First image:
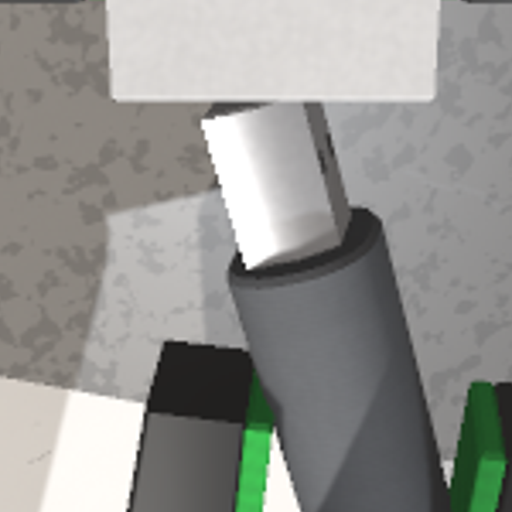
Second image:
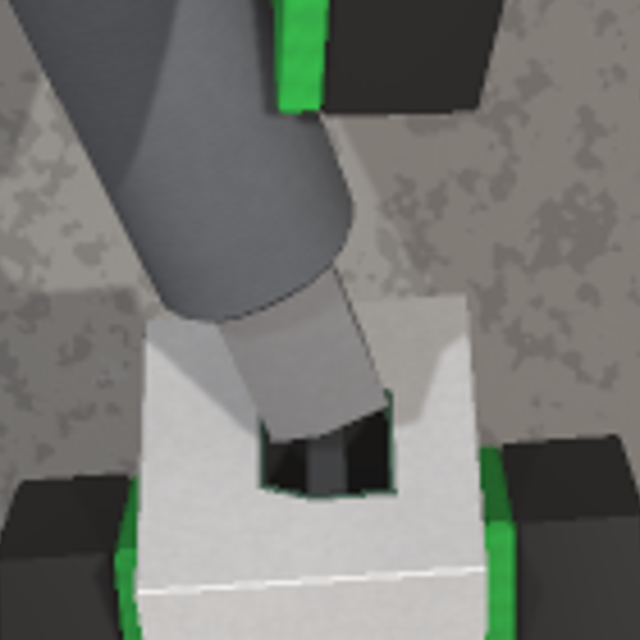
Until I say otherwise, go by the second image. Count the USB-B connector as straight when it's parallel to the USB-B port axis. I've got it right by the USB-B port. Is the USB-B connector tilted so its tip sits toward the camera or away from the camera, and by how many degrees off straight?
Tip toward the camera, 2°
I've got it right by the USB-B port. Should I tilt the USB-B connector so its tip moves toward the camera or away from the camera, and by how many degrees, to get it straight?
Tip away from the camera, 2°
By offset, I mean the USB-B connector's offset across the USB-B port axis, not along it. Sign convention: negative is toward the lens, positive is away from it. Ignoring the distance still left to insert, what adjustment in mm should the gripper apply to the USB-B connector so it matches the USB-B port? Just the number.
-2.0
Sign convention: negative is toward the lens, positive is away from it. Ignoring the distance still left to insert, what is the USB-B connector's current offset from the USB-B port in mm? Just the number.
2.0
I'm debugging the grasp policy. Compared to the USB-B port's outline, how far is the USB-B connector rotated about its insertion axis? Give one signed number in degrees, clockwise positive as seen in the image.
-11°
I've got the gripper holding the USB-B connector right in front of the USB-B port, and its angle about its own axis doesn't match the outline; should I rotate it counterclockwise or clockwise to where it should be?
Rotate it 11° clockwise.
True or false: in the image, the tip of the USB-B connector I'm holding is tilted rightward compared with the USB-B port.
True
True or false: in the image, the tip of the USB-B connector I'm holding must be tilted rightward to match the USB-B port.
False
